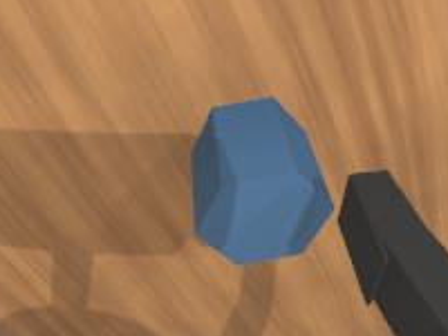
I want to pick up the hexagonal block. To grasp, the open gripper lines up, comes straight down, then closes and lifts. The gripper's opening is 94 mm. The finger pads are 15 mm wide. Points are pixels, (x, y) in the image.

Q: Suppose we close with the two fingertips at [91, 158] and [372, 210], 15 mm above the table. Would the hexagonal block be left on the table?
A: No
